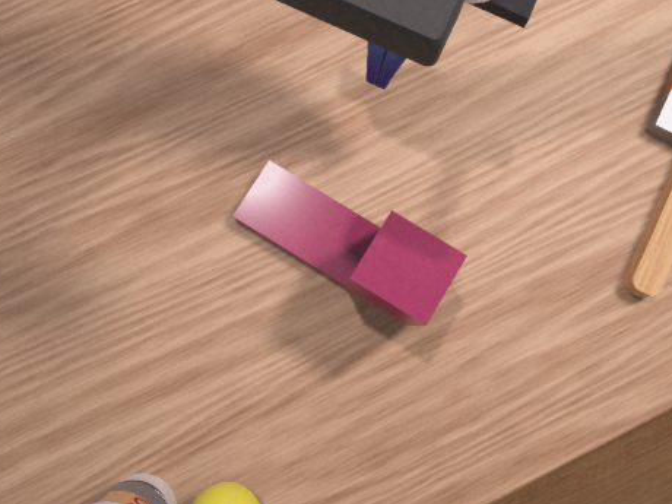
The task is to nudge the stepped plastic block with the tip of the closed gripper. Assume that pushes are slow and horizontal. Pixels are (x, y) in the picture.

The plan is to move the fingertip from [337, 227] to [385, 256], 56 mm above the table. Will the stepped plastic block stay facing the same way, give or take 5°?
Yes
